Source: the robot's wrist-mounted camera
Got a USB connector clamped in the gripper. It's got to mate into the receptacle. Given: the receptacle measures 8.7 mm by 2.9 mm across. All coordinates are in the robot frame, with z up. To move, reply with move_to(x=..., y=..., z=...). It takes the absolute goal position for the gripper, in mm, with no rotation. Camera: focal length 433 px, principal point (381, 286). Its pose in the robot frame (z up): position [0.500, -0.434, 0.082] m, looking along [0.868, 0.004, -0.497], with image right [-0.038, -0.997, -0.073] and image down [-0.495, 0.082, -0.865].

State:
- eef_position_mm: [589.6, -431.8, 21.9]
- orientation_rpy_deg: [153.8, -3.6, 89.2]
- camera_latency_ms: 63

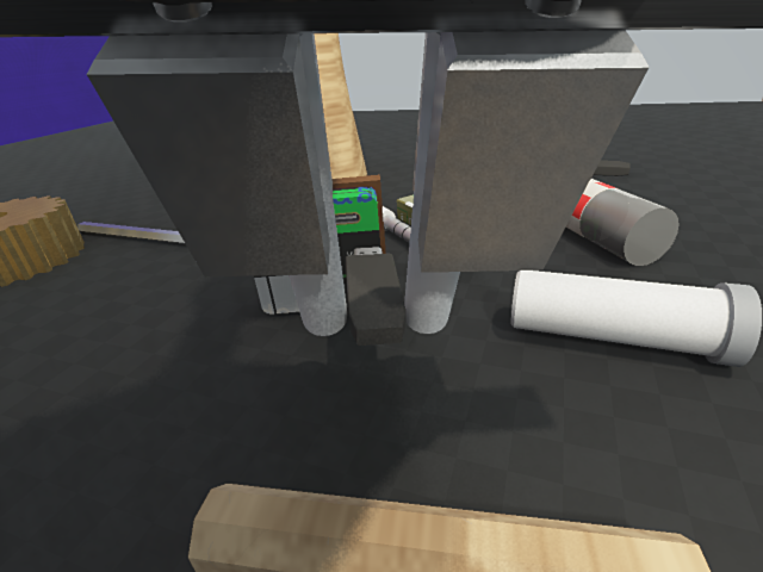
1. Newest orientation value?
[153.8, -3.6, 89.2]

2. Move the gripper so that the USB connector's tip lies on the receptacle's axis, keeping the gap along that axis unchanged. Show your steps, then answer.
Now at [589.6, -431.8, 21.9]
Move by [0.0, 6.2, 6.6]
x: 589.6 + 0.0 = 589.6
y: -431.8 + 6.2 = -425.6
z: 21.9 + 6.6 = 28.5
Answer: move_to(x=589.6, y=-425.6, z=28.5)
